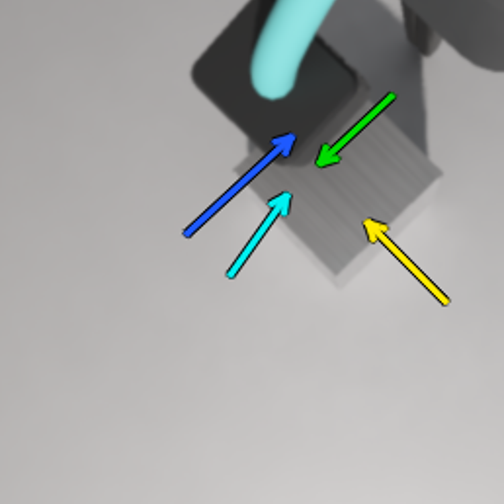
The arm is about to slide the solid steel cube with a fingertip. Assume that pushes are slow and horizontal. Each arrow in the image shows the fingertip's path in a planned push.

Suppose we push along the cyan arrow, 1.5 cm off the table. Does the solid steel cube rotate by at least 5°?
Yes.
